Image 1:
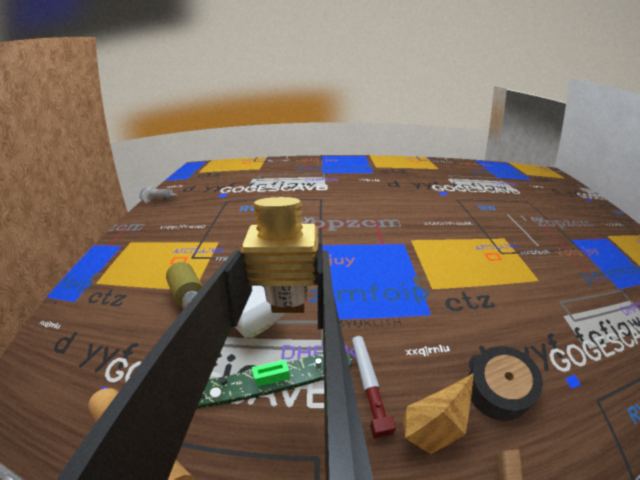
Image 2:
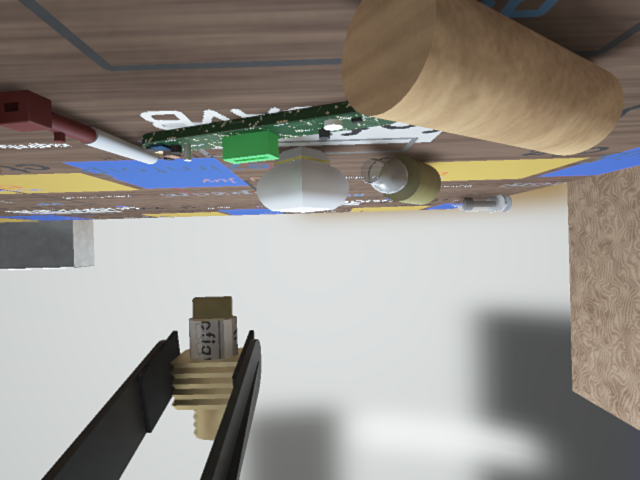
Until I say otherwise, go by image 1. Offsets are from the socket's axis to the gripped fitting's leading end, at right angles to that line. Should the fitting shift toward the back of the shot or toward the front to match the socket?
Toward the back
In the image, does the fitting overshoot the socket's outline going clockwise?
Yes.
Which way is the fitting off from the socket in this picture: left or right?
right
